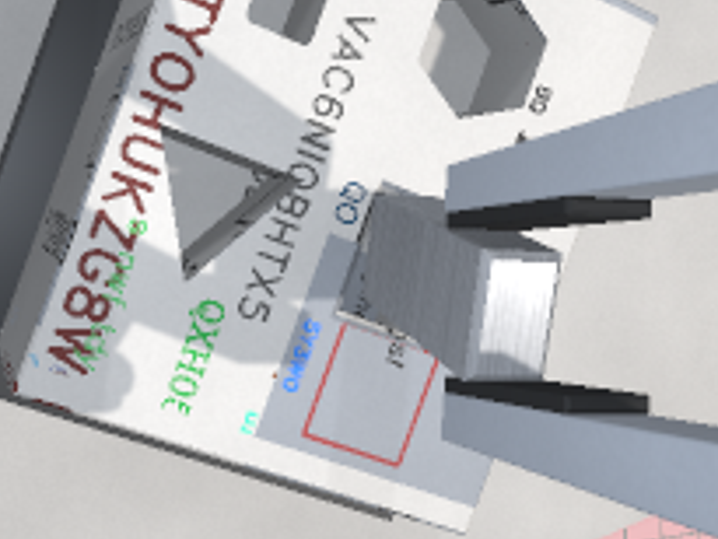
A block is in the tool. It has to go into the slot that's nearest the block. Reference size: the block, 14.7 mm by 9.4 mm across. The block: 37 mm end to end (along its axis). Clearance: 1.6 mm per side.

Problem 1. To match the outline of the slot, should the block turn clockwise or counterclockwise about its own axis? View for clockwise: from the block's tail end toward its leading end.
Clockwise
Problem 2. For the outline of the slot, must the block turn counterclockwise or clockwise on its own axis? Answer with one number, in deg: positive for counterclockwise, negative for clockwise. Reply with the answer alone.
-18
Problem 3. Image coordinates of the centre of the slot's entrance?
(403, 267)
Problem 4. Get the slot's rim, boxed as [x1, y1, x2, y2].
[342, 192, 463, 339]
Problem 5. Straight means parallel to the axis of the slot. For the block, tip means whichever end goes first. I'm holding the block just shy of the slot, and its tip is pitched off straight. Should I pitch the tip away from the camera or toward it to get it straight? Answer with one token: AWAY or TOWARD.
TOWARD
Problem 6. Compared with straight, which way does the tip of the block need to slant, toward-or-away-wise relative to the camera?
Toward the camera
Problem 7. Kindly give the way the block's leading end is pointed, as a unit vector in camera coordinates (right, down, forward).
[-0.17, -0.23, 0.96]
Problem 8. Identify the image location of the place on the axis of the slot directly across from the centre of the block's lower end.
(410, 268)
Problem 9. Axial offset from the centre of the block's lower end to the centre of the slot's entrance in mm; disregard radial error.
2 mm
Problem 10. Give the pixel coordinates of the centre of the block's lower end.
(397, 245)
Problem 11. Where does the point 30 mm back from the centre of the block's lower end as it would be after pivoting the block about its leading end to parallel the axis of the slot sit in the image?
(505, 268)
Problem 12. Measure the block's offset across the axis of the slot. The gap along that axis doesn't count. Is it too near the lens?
Yes
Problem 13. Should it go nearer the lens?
No
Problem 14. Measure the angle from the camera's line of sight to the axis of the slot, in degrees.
25°
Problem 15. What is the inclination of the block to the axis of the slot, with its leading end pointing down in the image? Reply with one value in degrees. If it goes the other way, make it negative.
-8
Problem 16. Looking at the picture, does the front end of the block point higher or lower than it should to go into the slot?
higher
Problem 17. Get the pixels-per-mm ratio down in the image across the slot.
7.0
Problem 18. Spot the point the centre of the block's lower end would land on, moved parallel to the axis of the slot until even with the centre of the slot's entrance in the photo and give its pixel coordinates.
(391, 244)
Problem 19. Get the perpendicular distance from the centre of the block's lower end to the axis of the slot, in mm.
4 mm
